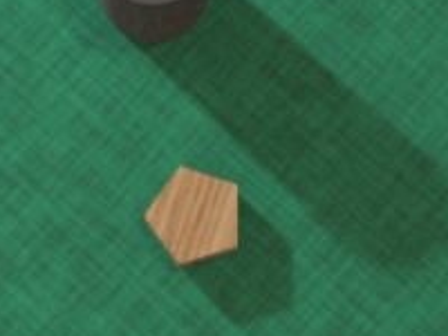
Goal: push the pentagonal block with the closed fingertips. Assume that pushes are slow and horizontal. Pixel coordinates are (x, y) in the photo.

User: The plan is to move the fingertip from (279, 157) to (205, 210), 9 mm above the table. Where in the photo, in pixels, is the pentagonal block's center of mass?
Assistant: (195, 217)

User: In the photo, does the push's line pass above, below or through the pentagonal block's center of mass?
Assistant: Through it

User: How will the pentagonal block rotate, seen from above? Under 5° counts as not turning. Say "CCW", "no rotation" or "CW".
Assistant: no rotation
